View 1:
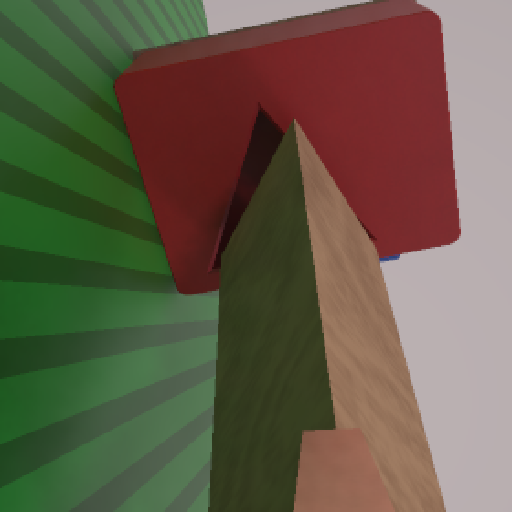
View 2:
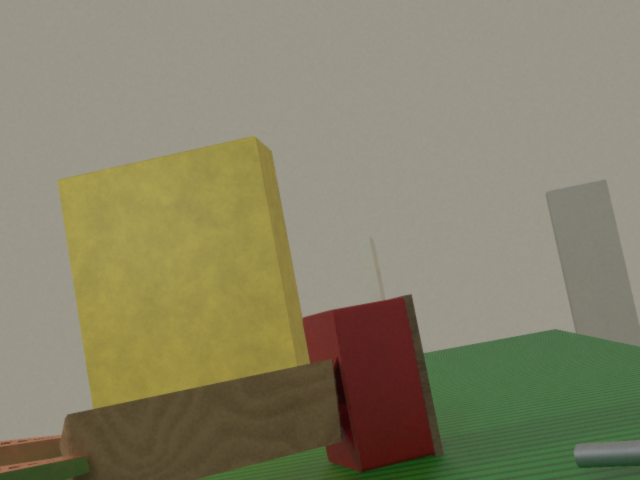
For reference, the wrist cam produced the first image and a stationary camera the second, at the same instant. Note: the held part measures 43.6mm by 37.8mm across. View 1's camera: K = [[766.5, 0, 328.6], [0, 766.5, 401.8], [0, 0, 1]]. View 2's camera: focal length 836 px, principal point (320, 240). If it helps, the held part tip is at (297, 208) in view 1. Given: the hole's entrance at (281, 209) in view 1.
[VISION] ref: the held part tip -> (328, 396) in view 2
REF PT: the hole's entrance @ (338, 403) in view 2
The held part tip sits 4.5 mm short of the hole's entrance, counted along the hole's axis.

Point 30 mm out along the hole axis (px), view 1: (282, 247)
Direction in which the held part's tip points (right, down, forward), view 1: [-0.08, -0.64, 0.77]
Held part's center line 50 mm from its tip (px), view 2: (240, 416)
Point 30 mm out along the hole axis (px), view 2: (284, 414)
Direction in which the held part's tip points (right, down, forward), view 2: [0.89, -0.13, 0.43]
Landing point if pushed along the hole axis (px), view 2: (336, 394)
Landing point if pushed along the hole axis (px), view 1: (296, 203)
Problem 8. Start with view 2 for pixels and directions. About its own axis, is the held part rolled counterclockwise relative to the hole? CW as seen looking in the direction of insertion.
No
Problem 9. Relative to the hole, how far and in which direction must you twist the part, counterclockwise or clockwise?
Twist it 9.3° counterclockwise.
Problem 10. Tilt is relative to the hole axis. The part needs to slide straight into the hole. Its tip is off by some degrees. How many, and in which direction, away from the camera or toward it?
7.9 degrees, away from the camera.
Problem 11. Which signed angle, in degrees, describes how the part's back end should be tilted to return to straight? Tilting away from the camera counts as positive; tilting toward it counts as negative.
+7.9°
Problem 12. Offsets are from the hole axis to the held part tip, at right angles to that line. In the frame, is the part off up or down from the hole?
up
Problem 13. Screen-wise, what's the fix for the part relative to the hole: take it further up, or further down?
Take it further down on the screen.
